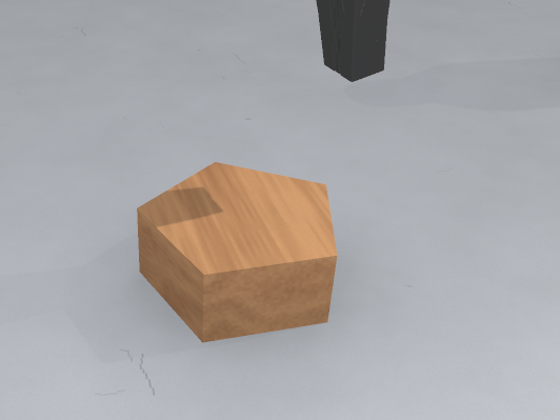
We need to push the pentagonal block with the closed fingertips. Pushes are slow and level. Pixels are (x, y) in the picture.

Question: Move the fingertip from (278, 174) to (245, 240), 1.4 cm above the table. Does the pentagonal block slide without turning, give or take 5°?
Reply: Yes
